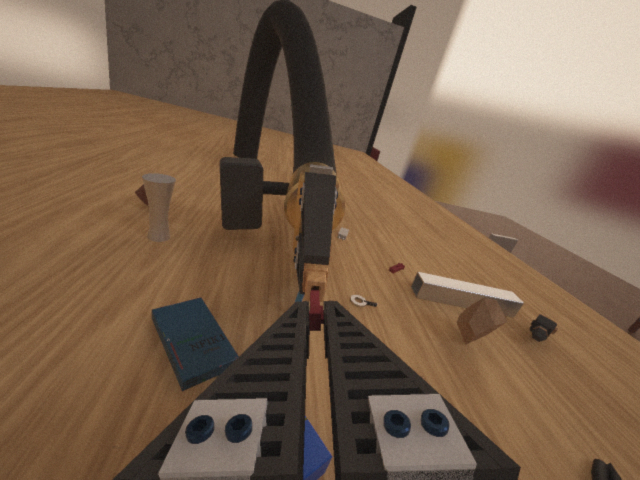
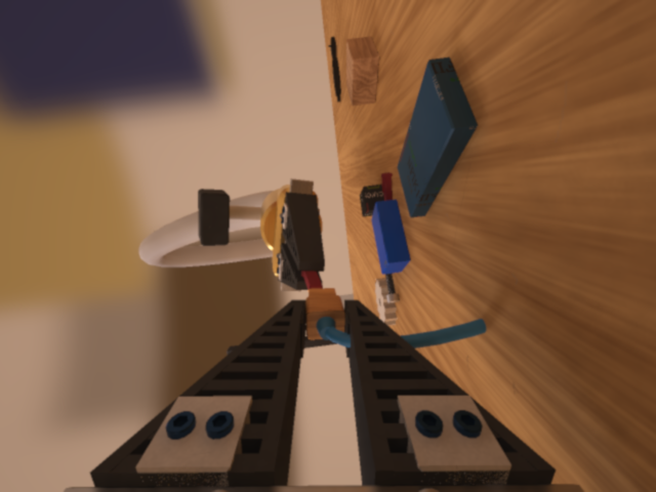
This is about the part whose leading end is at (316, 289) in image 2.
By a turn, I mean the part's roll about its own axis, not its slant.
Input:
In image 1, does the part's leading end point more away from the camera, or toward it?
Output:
away

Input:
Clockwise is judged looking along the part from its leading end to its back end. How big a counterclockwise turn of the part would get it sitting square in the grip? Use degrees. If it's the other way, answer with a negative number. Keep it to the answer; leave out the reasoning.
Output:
0
